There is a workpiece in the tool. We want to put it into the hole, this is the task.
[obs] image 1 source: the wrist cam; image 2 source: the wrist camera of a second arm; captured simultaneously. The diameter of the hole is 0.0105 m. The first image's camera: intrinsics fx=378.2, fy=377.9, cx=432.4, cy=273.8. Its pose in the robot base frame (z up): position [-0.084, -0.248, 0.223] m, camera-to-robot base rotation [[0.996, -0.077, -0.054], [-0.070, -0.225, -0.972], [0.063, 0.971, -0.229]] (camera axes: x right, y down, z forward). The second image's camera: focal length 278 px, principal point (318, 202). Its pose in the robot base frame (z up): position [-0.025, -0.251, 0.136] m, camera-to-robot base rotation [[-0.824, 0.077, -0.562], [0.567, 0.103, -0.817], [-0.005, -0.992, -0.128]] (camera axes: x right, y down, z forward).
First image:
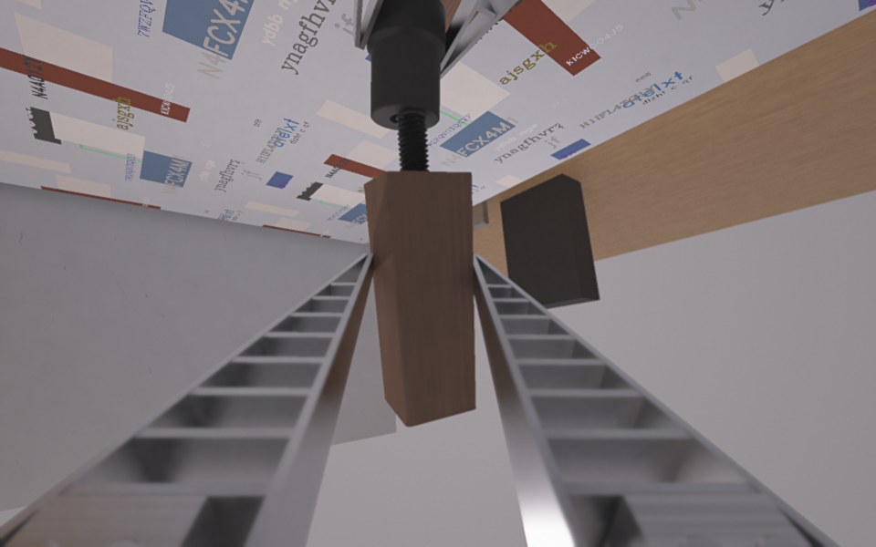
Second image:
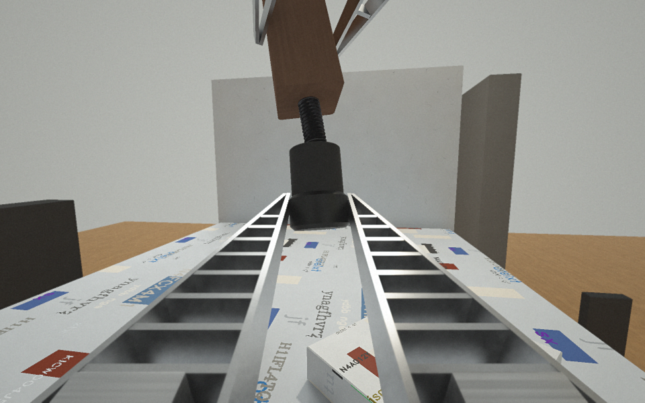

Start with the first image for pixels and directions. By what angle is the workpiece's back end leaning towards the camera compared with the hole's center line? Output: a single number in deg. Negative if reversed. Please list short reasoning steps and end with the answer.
If it were straight, the workpiece would be seen about 69° from end-on
It's seen about 73° from end-on
Its back end leans 73 - 69 = 4° away from the camera, so its leading end points towards the camera
Answer: -4
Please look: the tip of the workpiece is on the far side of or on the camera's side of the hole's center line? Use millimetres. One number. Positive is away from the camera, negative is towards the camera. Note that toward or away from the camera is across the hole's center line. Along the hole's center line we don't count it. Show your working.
The first image: leading end at (411, 115), hole at (405, 119)
The second image: leading end at (316, 144), hole at (314, 149)
Let g be the gap along the axis, d the offset away from the first image's camera, and s the offset to the right in the first image
s ≈ 2.0 mm
In the first image it looks -1.4 mm out along the axis: 0.94 g + 0.35 d = -1.4
In the second image it looks 2.5 mm out along the axis: 0.95 g - 0.28 d + 0.14 s = 2.5
Solving: g = 0.6 mm, d = -5.7 mm
Answer: -5.7
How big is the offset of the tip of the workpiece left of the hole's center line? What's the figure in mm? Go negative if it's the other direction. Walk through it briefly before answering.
Leading end at (411, 115), hole at (405, 119)
Gap along the axis ≈ 0.6 mm
Pushed straight in, it lands at (411, 113)
Its miss has a component of 6.0 px right
Scale that way ≈ 3.07 px/mm
Offset = 6.0 / 3.07 = 2.0 mm
Answer: -2.0
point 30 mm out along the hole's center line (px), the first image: (404, 209)
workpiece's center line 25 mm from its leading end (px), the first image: (416, 194)
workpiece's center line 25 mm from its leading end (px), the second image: (306, 91)
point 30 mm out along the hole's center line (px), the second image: (310, 88)
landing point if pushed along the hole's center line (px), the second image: (316, 145)
